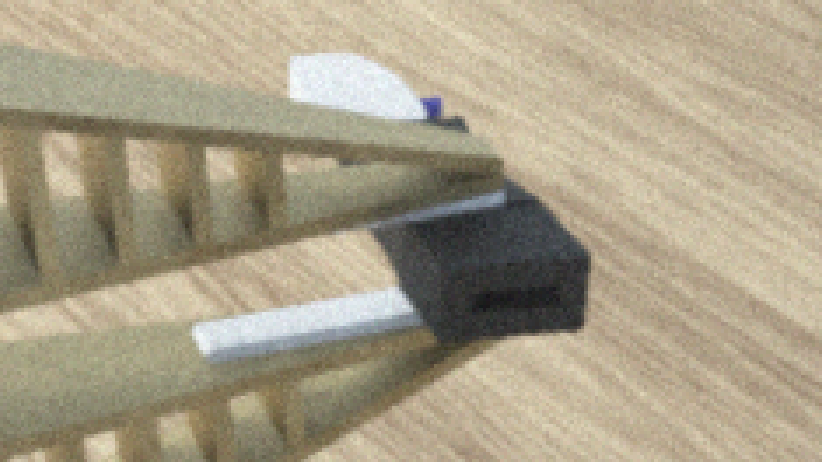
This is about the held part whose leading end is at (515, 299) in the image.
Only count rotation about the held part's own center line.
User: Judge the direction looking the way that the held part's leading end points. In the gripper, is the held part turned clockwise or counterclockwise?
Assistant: Counterclockwise
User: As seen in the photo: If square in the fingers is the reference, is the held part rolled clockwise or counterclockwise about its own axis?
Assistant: Clockwise
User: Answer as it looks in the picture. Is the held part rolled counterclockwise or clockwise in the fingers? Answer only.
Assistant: Clockwise
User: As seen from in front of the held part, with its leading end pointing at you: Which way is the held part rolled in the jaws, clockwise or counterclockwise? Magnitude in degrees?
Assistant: 6 deg clockwise
